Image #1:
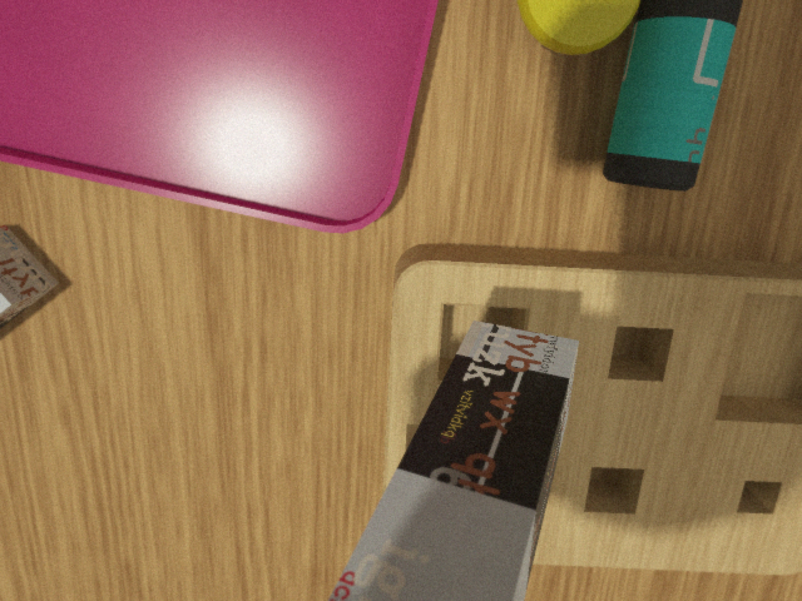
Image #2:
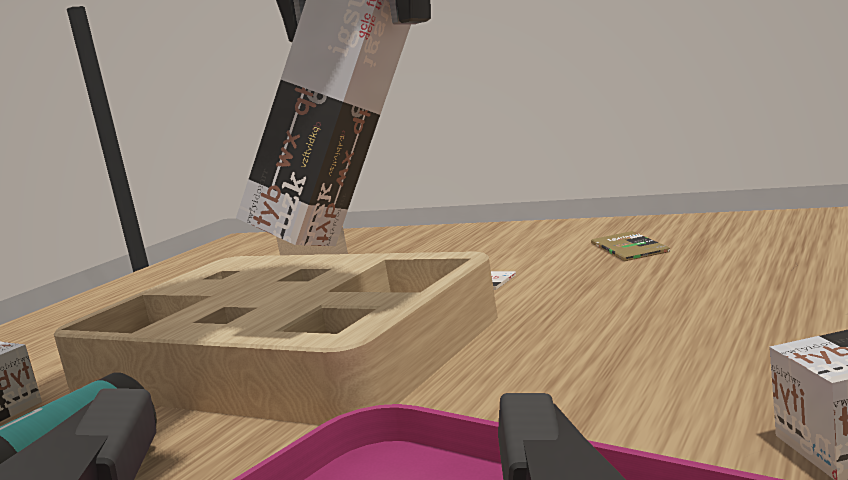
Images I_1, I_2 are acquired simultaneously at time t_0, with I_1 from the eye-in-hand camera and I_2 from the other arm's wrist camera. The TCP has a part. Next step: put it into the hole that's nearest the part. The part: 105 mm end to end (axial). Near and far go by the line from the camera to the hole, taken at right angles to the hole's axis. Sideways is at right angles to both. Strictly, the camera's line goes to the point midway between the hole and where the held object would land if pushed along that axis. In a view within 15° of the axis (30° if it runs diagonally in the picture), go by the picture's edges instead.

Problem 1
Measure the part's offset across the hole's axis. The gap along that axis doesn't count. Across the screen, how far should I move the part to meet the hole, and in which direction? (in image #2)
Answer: 8.9 mm to the right

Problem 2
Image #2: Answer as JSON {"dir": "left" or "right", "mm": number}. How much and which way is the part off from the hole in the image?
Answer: {"dir": "left", "mm": 8.9}

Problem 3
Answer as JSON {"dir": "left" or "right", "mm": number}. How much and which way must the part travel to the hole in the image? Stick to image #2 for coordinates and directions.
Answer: {"dir": "right", "mm": 8.9}

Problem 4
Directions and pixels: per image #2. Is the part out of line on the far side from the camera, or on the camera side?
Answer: On the camera side, 2.7 mm.

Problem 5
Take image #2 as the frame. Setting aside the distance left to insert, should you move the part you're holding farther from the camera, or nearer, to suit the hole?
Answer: Farther

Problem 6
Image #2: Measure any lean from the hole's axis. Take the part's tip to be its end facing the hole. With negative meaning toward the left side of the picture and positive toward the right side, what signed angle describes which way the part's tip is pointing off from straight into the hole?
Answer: -29°

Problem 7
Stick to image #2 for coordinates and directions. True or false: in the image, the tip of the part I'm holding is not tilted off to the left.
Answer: False

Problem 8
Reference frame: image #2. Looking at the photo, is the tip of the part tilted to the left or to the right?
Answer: To the left.
